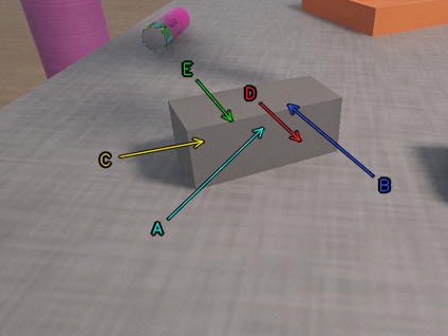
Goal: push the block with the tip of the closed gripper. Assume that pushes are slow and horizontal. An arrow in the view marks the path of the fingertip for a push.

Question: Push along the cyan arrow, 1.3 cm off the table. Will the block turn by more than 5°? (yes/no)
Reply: yes
